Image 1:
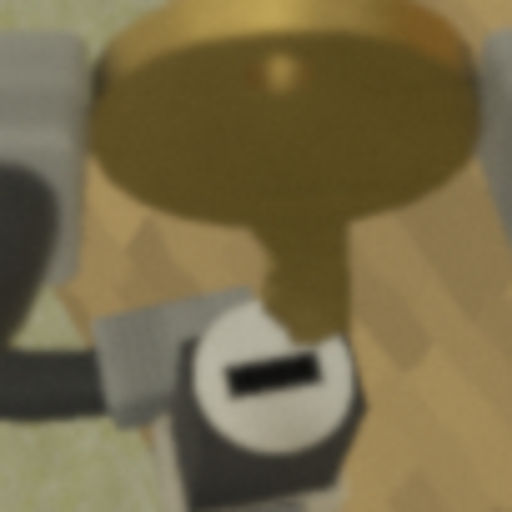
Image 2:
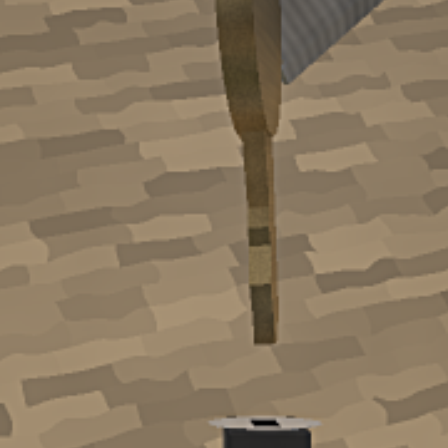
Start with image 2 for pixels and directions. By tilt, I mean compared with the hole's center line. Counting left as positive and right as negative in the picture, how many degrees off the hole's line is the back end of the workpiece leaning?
4°

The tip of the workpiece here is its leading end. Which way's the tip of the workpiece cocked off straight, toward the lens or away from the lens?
Away

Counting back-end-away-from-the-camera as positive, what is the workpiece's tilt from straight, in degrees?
-8 degrees

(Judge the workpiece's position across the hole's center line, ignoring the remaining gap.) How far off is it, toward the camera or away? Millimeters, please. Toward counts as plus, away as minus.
-1.8 mm
